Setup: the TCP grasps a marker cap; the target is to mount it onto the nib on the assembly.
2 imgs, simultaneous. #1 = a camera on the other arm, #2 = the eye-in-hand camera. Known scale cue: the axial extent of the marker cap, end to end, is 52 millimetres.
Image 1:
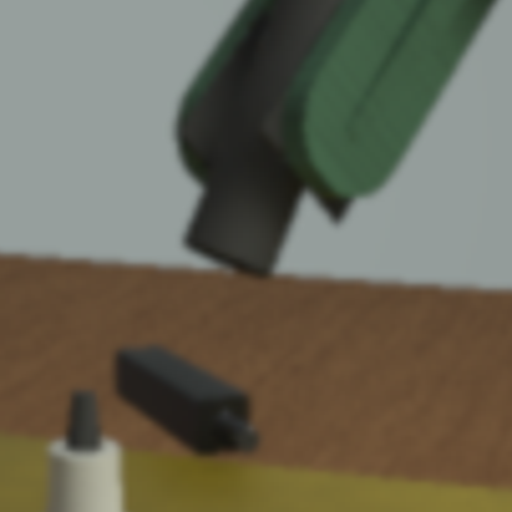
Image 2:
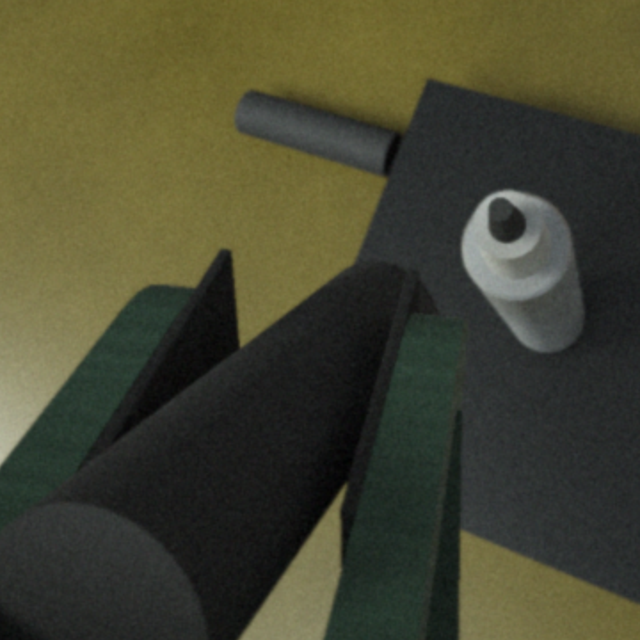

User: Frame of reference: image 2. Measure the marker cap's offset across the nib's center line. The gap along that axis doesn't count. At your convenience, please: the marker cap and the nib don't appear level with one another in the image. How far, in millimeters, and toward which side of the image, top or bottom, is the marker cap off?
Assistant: Toward the bottom, 18 mm
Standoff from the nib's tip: 19 mm
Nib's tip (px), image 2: (500, 208)
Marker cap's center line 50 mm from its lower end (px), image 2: (109, 605)
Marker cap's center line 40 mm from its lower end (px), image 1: (318, 22)
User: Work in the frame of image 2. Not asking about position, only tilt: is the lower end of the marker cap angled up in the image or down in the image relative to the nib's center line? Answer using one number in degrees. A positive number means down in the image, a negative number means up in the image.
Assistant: -27
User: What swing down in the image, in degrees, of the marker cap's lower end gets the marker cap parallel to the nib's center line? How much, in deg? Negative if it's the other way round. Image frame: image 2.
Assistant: 27
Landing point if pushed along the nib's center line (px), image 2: (414, 342)
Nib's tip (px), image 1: (83, 392)
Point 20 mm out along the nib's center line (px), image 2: (480, 163)
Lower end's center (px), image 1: (225, 262)
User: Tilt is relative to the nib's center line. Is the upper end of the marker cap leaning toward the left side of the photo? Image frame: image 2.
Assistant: Yes
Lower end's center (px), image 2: (379, 321)
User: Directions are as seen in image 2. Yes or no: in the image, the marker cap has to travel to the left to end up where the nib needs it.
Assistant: No
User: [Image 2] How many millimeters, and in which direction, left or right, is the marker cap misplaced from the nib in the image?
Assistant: 12 mm, left
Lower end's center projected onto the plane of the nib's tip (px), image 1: (224, 384)
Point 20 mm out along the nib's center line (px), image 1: (83, 262)
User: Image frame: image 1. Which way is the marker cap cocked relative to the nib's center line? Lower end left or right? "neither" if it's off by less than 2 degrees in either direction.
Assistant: Left
